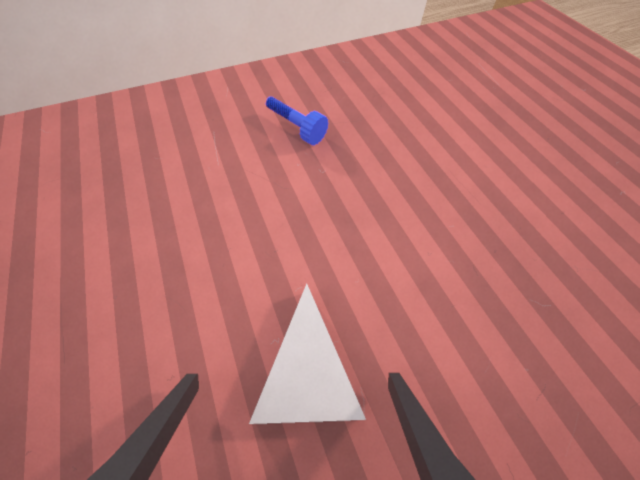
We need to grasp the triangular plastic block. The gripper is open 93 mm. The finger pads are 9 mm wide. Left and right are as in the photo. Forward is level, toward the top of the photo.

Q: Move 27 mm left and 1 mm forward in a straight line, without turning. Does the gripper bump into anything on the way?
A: Yes.
